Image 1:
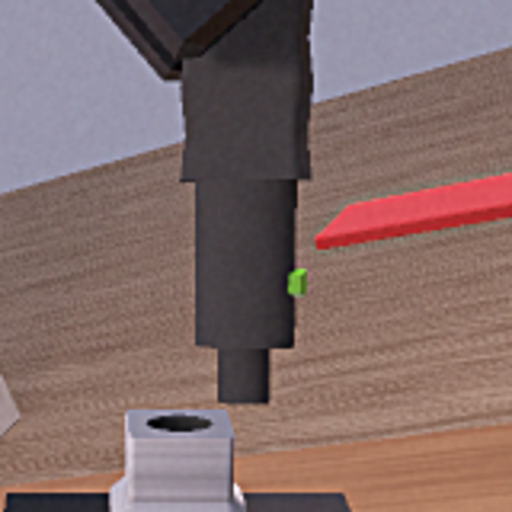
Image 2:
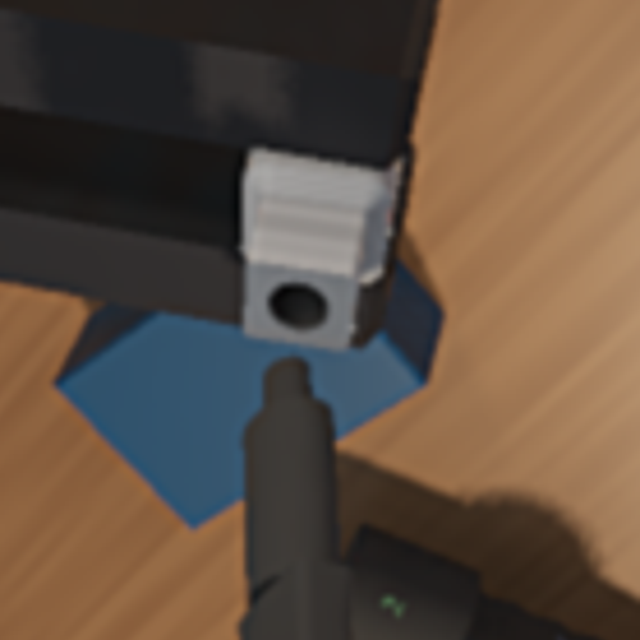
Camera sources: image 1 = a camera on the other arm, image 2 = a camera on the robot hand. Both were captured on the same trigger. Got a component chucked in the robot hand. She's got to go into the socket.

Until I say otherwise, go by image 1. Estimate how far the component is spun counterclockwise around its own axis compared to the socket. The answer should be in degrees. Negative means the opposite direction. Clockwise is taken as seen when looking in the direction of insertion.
-23
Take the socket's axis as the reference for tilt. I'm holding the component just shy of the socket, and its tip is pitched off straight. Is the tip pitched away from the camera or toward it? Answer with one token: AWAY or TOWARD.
TOWARD
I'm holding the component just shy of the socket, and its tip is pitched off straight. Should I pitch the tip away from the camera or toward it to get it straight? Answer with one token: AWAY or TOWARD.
AWAY
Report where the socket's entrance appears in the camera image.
(179, 423)
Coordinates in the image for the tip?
(243, 402)
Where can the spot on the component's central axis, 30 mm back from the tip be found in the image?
(246, 60)
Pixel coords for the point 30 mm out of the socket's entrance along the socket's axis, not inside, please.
(186, 83)
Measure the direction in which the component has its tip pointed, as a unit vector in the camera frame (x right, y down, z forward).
[0.01, 0.99, 0.13]
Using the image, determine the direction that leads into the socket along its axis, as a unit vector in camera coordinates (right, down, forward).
[0.00, 0.95, 0.31]
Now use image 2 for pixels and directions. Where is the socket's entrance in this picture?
(298, 306)
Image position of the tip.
(286, 372)
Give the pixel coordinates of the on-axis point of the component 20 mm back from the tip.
(293, 602)
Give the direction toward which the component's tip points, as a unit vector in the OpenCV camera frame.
[-0.01, -0.87, 0.49]
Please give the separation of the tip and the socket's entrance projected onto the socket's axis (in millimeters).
2.0 mm
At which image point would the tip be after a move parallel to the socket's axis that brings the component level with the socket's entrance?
(290, 351)
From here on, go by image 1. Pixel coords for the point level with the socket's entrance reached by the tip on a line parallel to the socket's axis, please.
(243, 424)
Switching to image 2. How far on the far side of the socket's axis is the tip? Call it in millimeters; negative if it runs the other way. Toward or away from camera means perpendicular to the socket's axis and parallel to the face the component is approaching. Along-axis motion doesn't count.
5.7
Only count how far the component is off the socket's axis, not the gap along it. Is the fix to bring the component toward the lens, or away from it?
Toward the lens, 5.7 mm.
